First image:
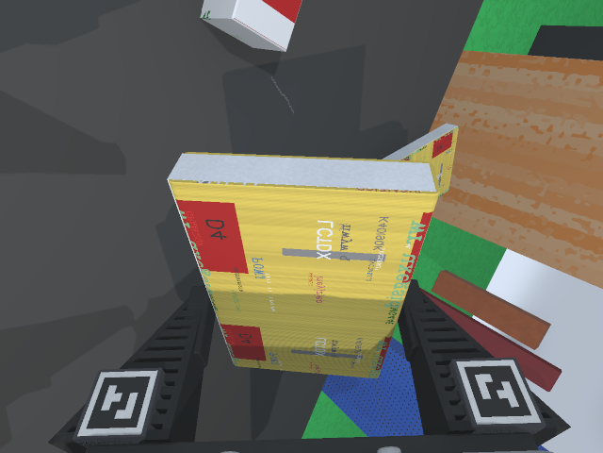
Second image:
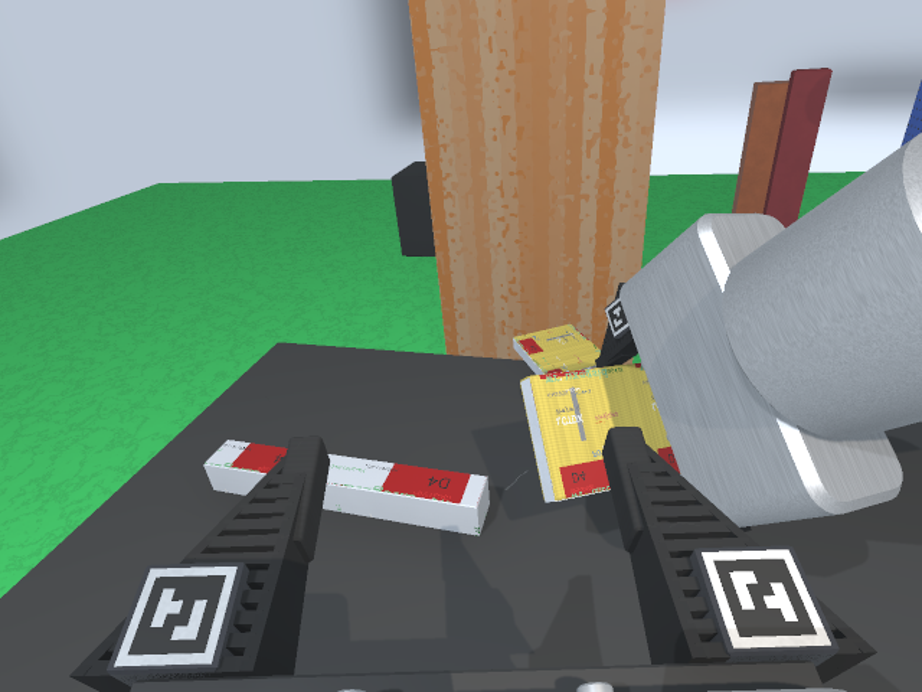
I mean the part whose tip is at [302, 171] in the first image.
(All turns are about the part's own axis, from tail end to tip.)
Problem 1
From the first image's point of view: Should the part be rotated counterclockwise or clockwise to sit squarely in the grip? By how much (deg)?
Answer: 7 deg counterclockwise

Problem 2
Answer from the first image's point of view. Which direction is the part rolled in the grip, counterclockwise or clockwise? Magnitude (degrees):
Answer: 7 deg clockwise

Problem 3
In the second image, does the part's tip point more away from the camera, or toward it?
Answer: Toward
